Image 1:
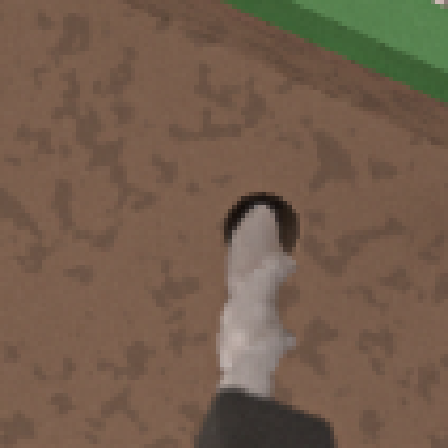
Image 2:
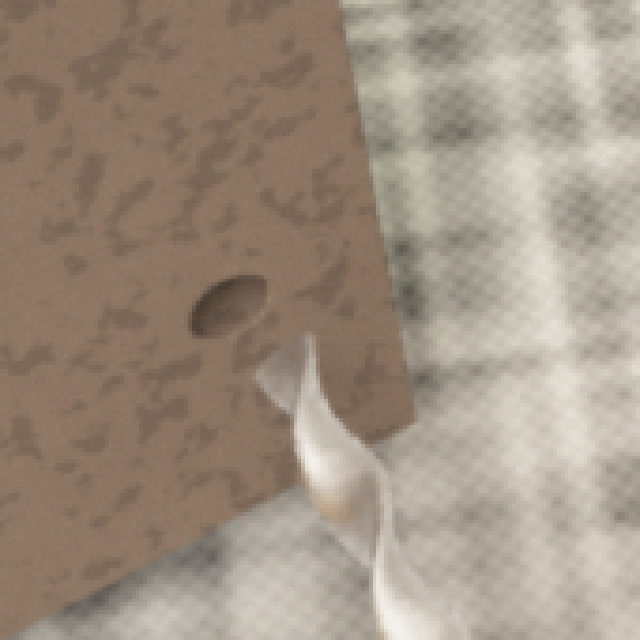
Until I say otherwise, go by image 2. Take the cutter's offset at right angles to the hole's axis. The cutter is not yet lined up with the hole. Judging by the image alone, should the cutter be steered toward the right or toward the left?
Toward the left

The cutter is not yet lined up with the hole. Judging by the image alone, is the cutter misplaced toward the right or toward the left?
Toward the right

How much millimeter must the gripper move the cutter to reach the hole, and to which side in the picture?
1.2 mm to the left

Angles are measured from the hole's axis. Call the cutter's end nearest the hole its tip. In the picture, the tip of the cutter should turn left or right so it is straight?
left
